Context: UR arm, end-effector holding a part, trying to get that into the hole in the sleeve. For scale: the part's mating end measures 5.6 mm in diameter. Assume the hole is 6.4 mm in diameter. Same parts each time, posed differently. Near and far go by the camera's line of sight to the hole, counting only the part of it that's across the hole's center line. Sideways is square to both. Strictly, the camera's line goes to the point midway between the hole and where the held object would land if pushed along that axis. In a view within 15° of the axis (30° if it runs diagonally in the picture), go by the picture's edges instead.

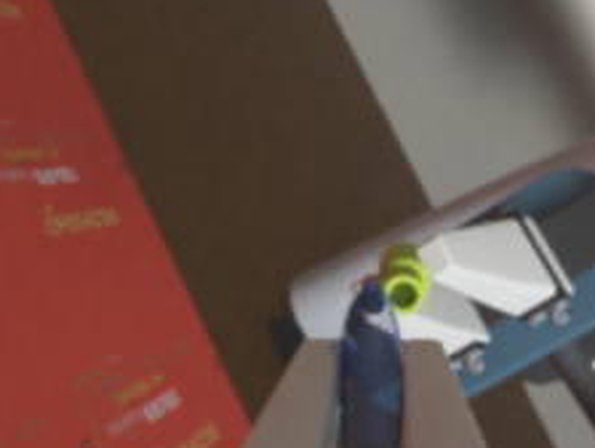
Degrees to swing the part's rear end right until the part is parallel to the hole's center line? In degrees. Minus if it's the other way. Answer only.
-2
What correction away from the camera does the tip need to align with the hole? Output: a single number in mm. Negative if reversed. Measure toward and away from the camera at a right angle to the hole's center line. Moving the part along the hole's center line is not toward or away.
2
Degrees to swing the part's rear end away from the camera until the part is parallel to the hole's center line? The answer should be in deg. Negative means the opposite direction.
-3
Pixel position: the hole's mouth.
(403, 295)
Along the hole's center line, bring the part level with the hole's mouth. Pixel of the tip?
(373, 284)

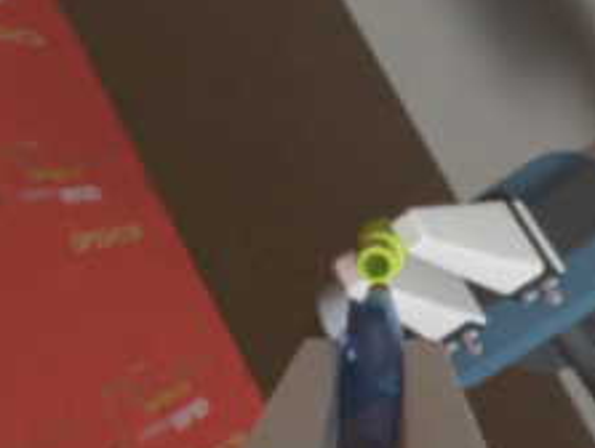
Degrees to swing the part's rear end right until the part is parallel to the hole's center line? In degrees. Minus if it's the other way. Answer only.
-2
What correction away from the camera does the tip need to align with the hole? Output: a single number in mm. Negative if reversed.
-3
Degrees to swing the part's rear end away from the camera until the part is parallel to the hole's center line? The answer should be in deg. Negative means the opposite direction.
0
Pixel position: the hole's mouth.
(376, 266)
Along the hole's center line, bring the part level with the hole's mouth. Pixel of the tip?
(381, 280)

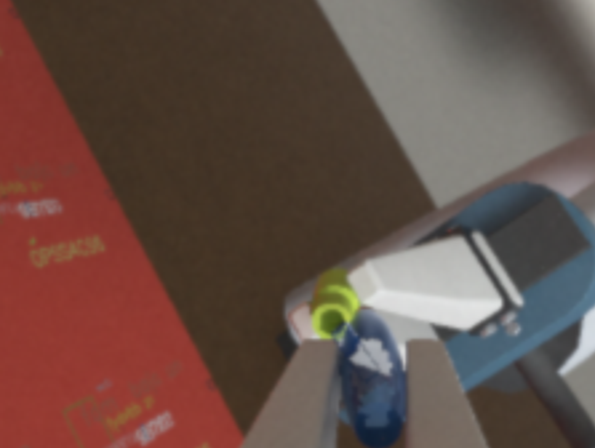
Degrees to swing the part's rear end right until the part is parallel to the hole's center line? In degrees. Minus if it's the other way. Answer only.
-2
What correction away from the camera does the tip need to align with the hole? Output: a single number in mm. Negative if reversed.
6
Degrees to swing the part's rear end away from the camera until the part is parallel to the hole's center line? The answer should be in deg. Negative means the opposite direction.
9
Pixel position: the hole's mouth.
(331, 322)
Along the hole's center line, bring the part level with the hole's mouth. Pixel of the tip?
(366, 305)

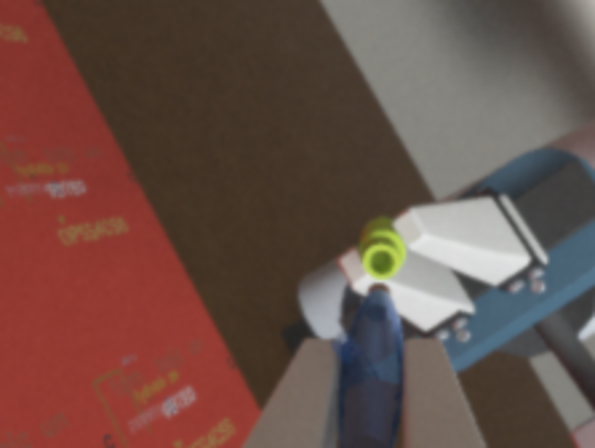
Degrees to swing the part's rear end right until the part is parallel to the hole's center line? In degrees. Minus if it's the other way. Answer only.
0
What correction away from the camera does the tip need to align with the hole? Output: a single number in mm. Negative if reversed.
0
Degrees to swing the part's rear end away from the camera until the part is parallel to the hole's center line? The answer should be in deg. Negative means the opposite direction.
0
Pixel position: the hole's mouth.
(381, 262)
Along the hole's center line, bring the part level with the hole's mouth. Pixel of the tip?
(381, 262)

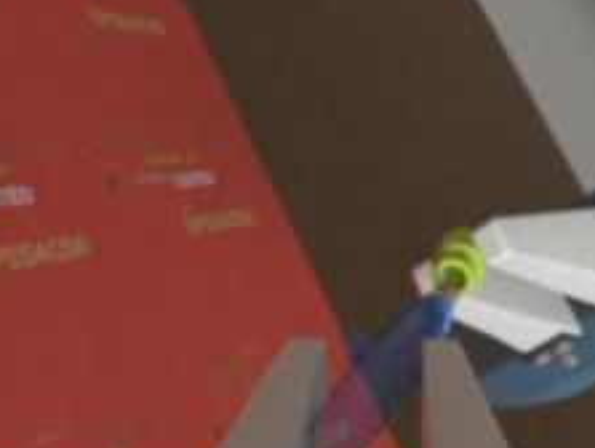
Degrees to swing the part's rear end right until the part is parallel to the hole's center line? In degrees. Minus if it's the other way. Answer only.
6
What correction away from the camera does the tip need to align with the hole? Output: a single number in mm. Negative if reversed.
-2
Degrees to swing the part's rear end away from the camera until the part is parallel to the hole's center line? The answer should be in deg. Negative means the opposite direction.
-3
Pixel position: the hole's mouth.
(452, 279)
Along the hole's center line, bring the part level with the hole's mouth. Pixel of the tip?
(449, 288)

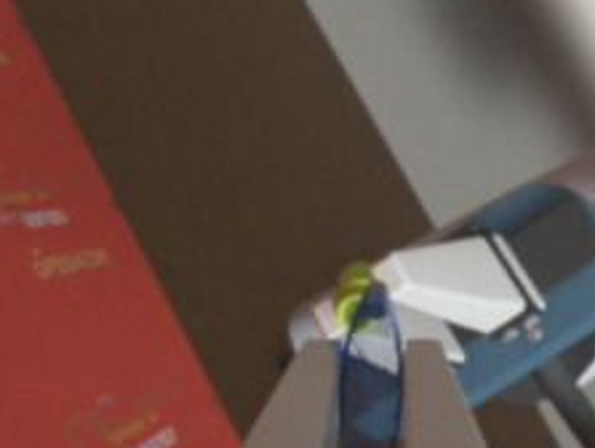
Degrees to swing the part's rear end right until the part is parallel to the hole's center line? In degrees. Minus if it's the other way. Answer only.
-1
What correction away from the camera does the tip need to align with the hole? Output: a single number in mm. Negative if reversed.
7
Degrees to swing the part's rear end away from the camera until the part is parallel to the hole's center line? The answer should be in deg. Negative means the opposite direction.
-2
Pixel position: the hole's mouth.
(357, 315)
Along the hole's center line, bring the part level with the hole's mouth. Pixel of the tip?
(376, 290)

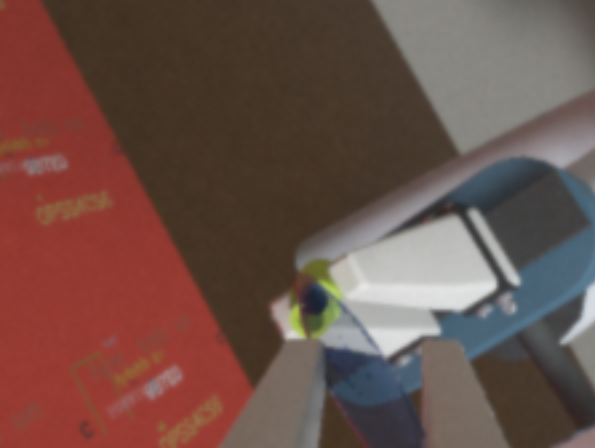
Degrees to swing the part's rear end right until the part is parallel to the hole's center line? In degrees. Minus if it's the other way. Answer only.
-19
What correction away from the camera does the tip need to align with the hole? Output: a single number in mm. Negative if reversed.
9
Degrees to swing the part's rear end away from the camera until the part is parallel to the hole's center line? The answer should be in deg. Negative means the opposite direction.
7
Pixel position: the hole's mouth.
(310, 319)
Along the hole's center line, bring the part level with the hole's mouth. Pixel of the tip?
(306, 281)

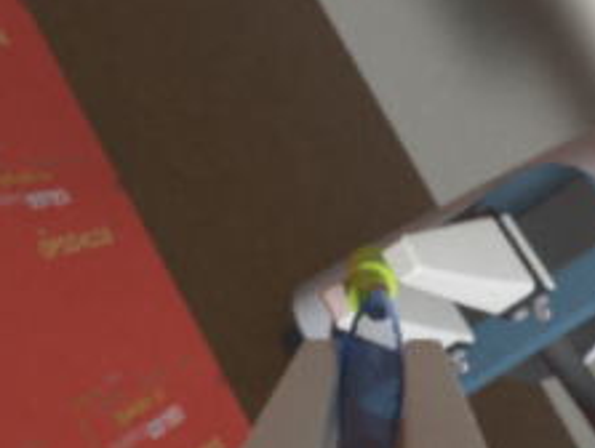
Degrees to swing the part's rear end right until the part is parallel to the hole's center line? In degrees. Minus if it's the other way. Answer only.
0
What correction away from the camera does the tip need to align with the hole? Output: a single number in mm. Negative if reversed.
2
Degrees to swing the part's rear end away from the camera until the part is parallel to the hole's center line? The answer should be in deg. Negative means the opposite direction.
0
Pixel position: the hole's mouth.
(368, 299)
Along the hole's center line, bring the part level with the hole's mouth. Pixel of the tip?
(378, 293)
